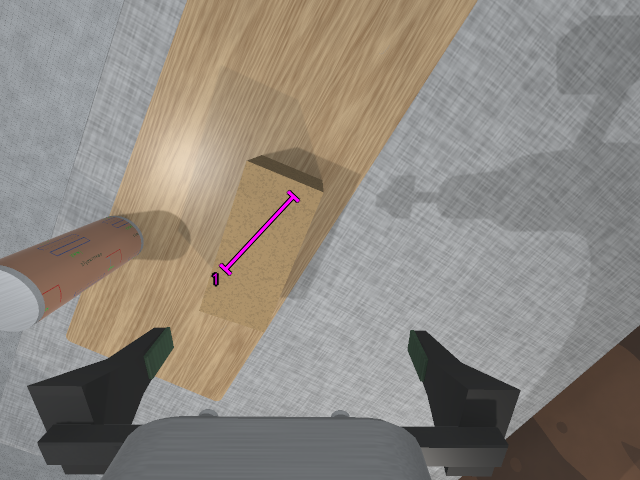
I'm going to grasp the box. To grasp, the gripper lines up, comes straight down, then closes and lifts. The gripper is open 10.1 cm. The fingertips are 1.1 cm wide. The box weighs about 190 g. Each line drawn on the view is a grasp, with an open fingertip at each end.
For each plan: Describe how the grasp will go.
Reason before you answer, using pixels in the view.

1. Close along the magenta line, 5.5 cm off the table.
Open fingertips: (225, 269) and (293, 196)
Way in: a finger hits the box at (287, 195).
Answer: A finger hits the box on the way in.
